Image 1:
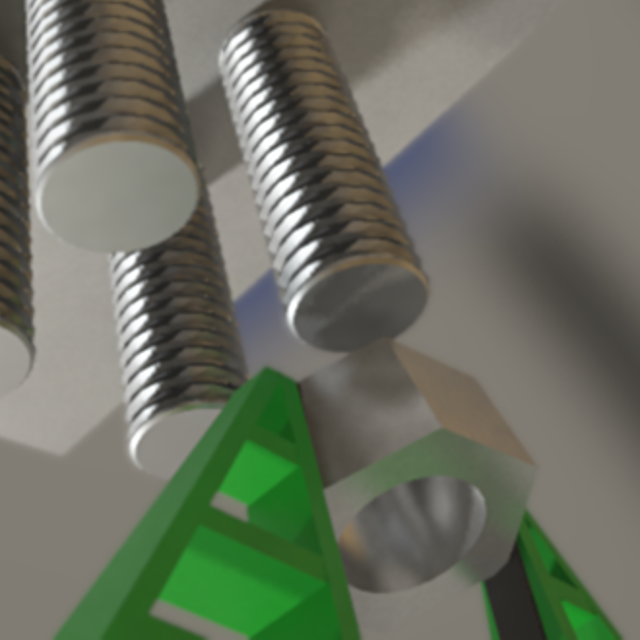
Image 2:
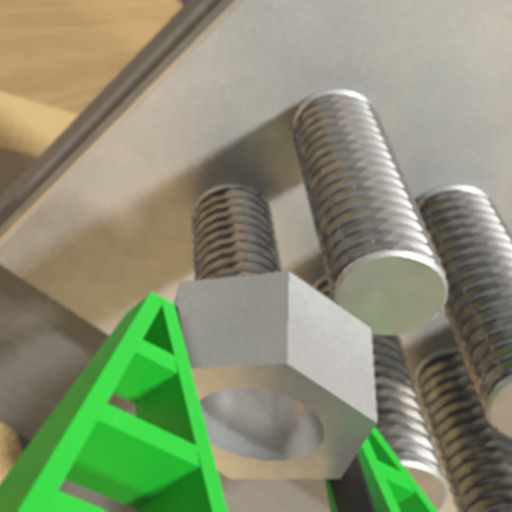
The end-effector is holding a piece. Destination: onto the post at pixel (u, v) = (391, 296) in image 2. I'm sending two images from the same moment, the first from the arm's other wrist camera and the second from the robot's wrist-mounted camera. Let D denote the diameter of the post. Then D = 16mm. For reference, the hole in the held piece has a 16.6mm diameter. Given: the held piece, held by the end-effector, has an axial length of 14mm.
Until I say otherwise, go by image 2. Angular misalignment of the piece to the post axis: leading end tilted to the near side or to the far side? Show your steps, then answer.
Leading end at (261, 334)
10 mm back along its center line: (257, 400)
If it were straight, that would be at (268, 392)
The difference has a component of 8.0 px to the far side
At about 5.59 px/mm, that's 8.0 / 5.59 = 1.4 mm
Its tail end leans asin(1.4 / 10) = 8° that way, so its leading end points to the near side
Answer: Near side
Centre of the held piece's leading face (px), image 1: (358, 437)
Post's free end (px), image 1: (196, 446)
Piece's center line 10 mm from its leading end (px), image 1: (396, 508)
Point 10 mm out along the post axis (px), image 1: (209, 527)
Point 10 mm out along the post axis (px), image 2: (409, 351)
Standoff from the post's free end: 4.1 mm
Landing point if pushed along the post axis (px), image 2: (258, 312)
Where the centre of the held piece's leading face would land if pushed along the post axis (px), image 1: (349, 406)
